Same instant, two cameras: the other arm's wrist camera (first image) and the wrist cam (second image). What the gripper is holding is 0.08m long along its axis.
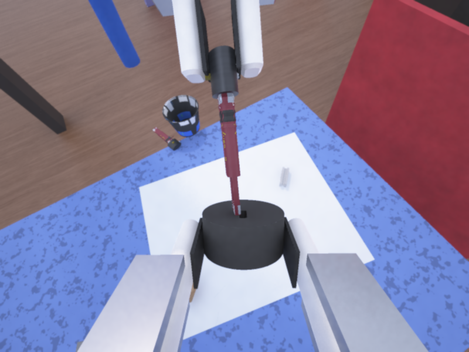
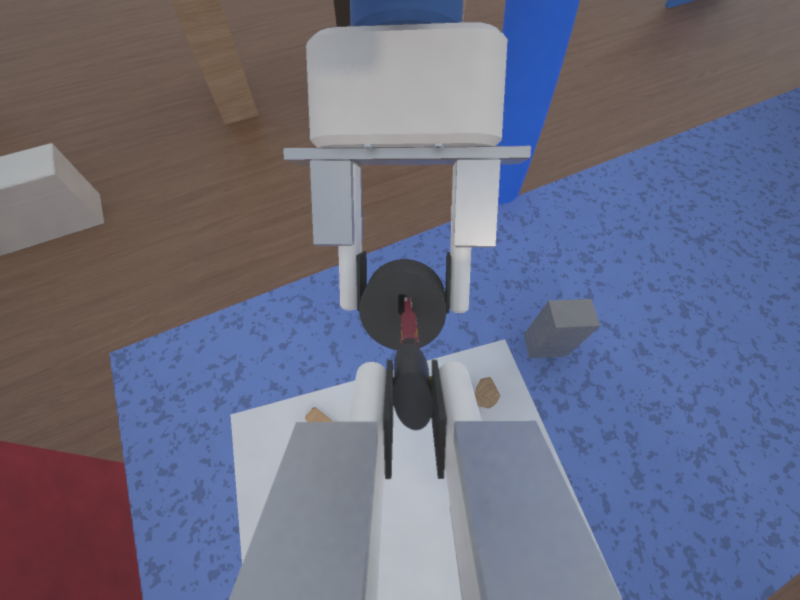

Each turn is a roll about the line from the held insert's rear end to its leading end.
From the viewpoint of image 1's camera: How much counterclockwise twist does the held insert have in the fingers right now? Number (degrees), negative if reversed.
8
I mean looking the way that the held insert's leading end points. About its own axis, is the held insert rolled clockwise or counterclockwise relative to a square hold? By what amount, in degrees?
Counterclockwise, 8°
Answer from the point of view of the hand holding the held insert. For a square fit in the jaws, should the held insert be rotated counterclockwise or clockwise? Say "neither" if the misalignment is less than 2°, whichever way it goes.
Clockwise
